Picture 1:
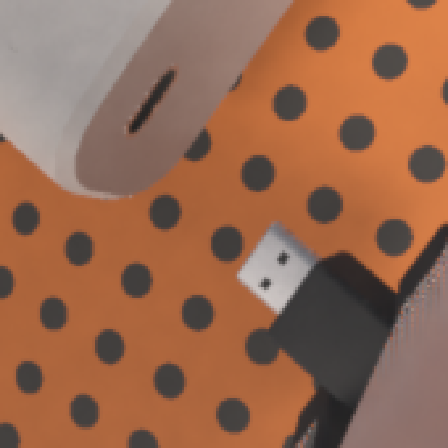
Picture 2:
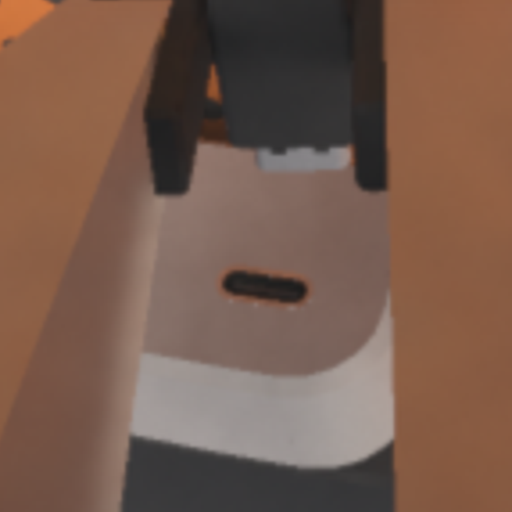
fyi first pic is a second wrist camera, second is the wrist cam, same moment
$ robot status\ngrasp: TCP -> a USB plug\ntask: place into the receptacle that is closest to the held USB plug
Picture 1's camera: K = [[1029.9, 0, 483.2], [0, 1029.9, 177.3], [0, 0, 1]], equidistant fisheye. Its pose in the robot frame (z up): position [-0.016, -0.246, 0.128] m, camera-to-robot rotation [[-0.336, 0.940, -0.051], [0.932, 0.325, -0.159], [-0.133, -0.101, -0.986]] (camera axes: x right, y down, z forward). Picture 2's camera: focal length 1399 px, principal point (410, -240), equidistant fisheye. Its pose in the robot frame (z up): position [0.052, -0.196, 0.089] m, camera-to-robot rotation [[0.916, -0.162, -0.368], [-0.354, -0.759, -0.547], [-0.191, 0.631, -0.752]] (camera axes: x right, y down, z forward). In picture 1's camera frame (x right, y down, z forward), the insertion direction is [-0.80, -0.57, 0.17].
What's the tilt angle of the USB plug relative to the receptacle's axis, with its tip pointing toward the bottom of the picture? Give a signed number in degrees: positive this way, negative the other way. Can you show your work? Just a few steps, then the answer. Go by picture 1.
Tip at (257, 249)
10 mm back along its center line: (325, 309)
If it were straight, that would be at (328, 305)
The difference has a component of 5.3 px toward the bottom of the picture
At about 9.4 px/mm, that's 5.3 / 9.4 = 0.6 mm
Its rear end leans asin(0.6 / 10) = 3° that way, so its tip points toward the top of the picture
Answer: -3

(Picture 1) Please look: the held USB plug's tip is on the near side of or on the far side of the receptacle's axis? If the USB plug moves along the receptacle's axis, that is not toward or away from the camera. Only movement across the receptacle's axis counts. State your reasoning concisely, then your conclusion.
Picture 1: tip at (257, 249), receptacle at (151, 101)
Picture 2: tip at (302, 160), receptacle at (264, 287)
Let g be the gap along the axis, d the offset away from picture 1's camera, and s the offset downward in picture 1
s ≈ 5.5 mm
In picture 1 it looks 18.6 mm out along the axis: 0.89 g + 0.45 d - 0.01 s = 18.6
In picture 2 it looks 6.7 mm across the axis (right is positive): 0.64 d + 0.76 s = 6.7
Solving: g = 19.0 mm, d = 3.9 mm
Answer: Far side

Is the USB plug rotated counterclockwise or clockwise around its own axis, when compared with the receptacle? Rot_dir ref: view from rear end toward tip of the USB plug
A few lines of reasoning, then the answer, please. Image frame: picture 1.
Across its tip, its midline runs from (238, 277) to (276, 220)
Matched to the receptacle, that would run from (234, 278) to (280, 219)
So it's rolled about 13° counterclockwise
Answer: Counterclockwise
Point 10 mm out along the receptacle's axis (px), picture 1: (216, 152)
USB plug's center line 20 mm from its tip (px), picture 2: (282, 8)
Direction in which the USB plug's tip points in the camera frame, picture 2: [0.02, 0.78, 0.62]
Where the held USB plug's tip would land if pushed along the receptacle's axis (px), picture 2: (331, 270)
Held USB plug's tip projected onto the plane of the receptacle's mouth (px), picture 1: (133, 149)
